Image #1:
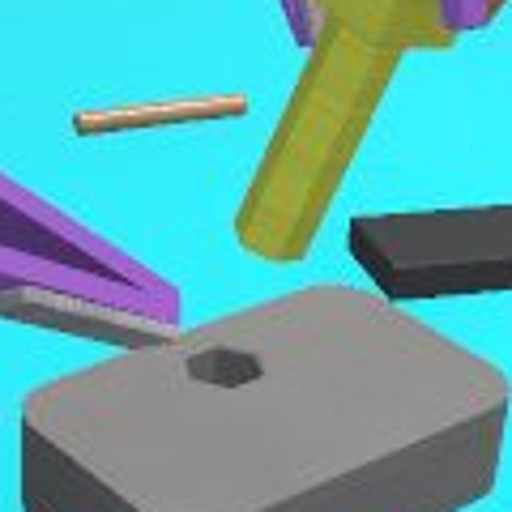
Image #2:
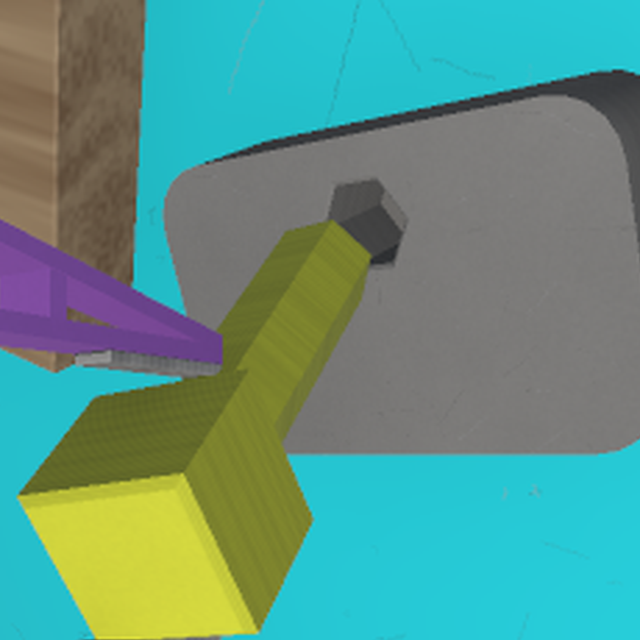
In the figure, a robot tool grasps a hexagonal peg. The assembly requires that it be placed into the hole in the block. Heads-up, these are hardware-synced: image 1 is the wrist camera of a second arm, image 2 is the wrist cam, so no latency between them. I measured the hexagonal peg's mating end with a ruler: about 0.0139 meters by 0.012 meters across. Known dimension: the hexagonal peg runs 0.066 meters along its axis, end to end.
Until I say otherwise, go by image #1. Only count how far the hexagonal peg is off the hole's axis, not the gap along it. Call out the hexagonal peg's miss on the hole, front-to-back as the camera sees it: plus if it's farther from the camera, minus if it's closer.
+5 mm
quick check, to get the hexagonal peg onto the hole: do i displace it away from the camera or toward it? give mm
toward the camera, 5 mm
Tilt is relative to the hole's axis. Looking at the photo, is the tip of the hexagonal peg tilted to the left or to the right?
To the left.
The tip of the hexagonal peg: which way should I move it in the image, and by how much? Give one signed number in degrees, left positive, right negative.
-18°
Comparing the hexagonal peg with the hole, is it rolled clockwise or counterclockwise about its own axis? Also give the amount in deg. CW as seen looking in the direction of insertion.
1° counterclockwise
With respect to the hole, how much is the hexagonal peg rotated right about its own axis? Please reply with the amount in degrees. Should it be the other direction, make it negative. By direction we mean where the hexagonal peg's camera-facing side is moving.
1
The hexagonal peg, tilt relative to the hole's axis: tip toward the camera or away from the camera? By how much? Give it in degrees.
1° away
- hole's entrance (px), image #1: (223, 364)
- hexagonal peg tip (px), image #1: (266, 243)
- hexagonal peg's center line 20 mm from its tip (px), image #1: (311, 148)
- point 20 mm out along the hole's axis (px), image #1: (229, 266)
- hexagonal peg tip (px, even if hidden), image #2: (325, 263)
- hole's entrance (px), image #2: (362, 225)
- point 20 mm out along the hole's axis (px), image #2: (288, 260)
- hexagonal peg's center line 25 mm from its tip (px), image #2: (266, 357)
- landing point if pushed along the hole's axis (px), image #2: (407, 222)
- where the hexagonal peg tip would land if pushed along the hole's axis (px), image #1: (258, 353)
